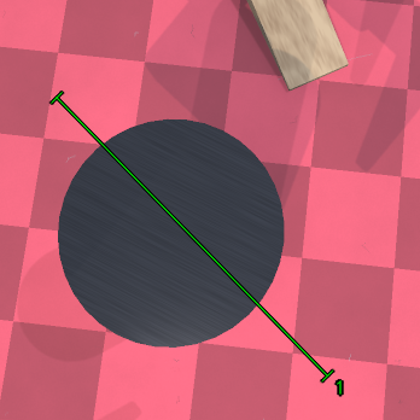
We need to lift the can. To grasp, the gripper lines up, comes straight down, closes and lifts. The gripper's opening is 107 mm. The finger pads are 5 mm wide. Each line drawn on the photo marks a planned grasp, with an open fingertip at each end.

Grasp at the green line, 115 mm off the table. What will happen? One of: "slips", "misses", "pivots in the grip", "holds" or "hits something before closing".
holds
